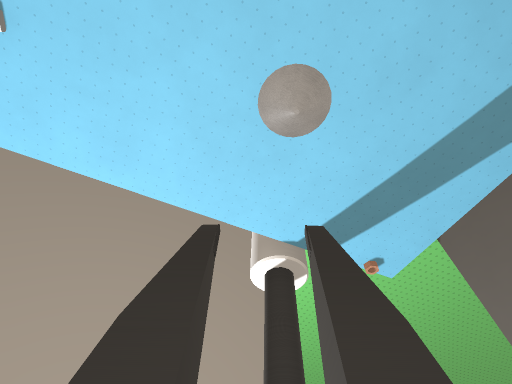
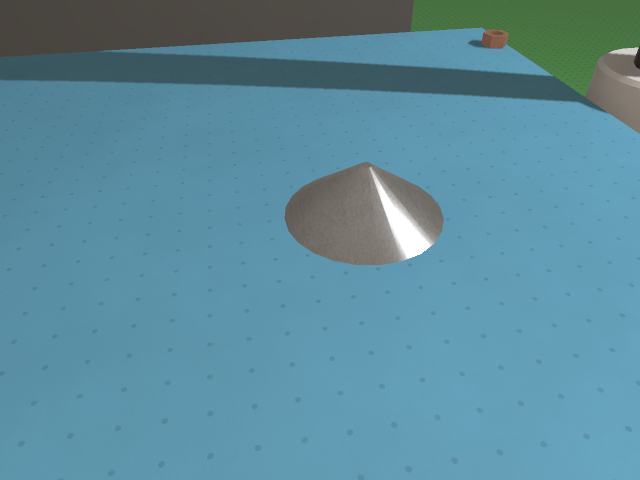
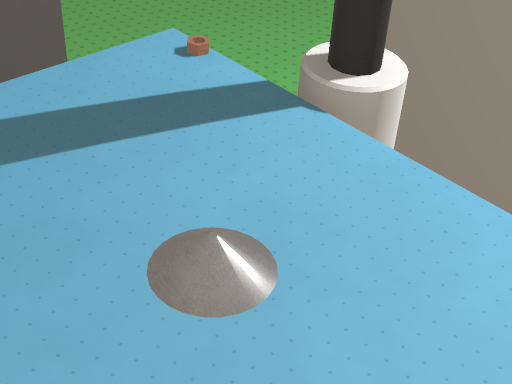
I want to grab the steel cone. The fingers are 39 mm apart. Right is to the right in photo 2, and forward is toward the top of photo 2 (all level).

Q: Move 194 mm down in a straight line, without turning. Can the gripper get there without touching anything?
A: No.
